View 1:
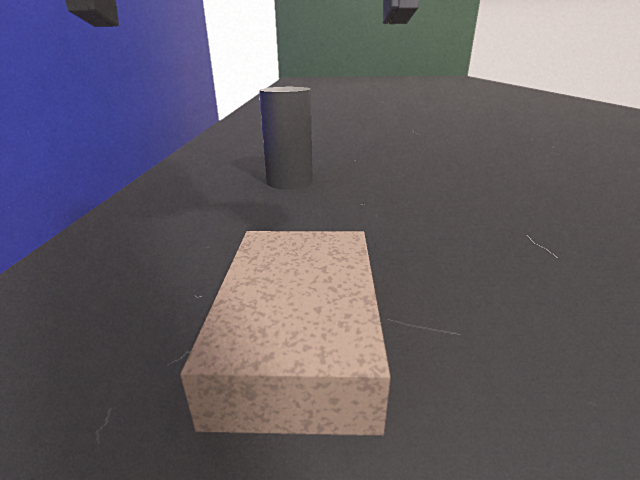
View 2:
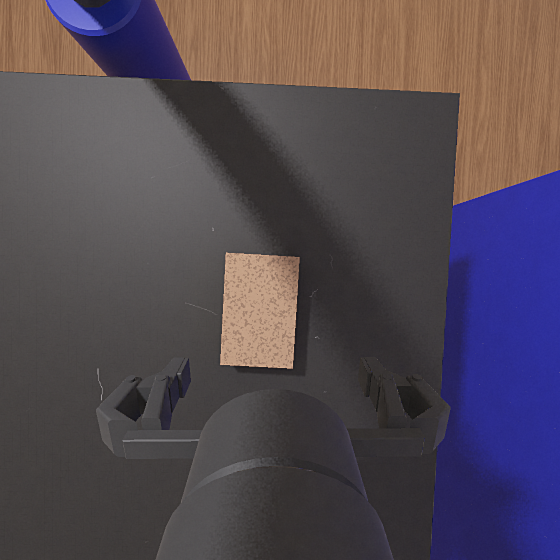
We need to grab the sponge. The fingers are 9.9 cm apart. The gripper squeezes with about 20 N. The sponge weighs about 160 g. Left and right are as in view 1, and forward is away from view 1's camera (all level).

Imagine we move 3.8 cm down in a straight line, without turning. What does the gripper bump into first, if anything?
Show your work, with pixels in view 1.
Path of the gripper's tip: (248, 17) to (258, 126)
Height above the table: 13.1 cm to 9.3 cm
Nothing is in the way.
Answer: Nothing
